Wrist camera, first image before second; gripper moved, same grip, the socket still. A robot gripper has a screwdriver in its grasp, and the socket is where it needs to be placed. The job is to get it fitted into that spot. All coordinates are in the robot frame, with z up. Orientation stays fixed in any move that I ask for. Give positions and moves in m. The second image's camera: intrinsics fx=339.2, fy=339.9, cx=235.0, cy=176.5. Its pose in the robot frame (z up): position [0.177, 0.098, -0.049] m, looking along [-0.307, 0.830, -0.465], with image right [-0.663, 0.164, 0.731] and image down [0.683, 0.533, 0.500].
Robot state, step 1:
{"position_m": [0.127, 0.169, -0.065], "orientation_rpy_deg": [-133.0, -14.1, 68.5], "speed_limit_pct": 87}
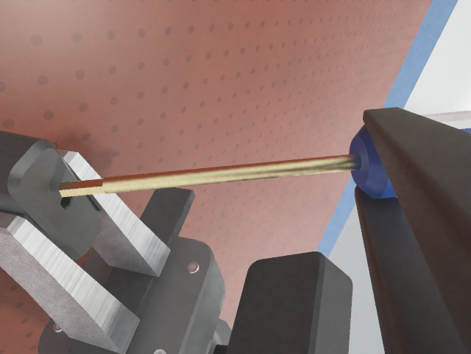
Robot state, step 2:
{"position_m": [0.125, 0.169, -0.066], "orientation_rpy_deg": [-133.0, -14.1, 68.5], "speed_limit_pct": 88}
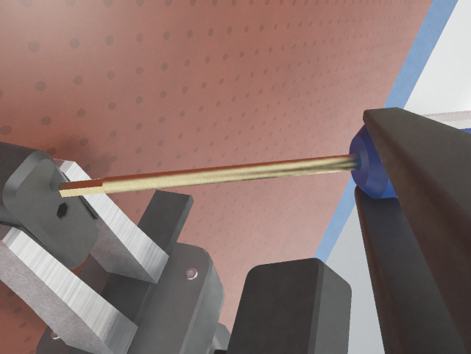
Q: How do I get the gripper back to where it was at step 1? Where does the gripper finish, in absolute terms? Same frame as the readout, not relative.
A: [0.127, 0.169, -0.065]

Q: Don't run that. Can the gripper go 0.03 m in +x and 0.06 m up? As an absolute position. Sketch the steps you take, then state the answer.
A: Now at [0.125, 0.169, -0.066]
Move by [0.030, 0.000, 0.060]
x: 0.125 + 0.030 = 0.155
y: 0.169 + 0.000 = 0.169
z: -0.066 + 0.060 = -0.006
So: [0.155, 0.169, -0.006]

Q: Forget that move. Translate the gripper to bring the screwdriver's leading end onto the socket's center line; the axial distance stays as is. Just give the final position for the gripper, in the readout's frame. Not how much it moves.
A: [0.128, 0.176, -0.065]
